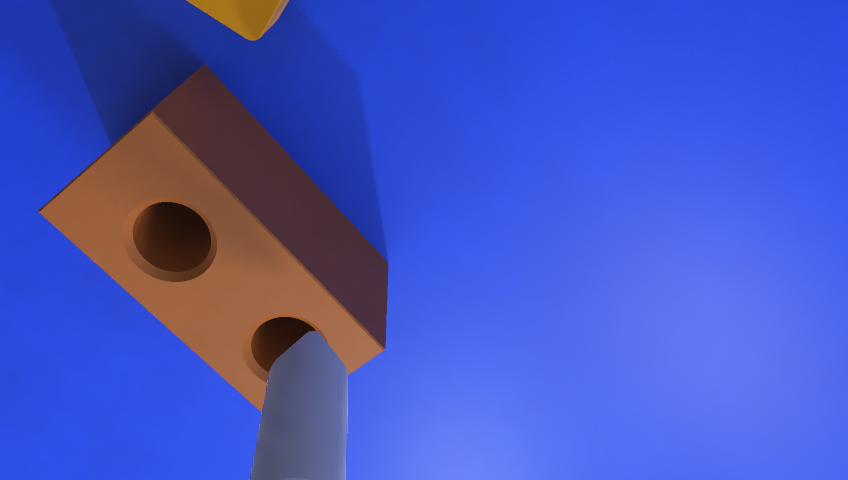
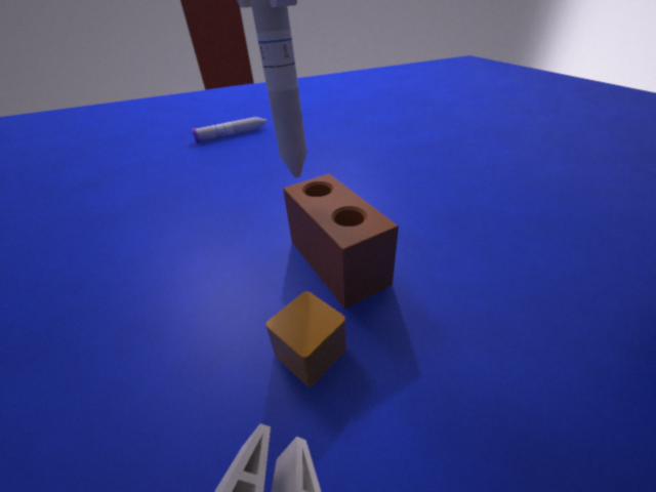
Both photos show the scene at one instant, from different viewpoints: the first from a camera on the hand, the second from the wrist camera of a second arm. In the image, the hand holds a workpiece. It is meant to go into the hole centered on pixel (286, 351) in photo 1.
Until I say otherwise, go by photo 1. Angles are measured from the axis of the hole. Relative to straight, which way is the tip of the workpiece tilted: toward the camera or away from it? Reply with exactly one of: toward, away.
toward
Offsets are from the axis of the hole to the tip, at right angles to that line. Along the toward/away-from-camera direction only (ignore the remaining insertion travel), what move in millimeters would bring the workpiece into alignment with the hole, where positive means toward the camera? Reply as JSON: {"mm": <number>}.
{"mm": -17.9}
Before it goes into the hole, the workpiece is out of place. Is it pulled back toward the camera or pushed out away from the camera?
Pulled back
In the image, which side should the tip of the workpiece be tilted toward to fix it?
Right
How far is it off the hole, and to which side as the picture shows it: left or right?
6.2 mm to the right
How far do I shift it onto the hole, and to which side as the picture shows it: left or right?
6.2 mm to the left
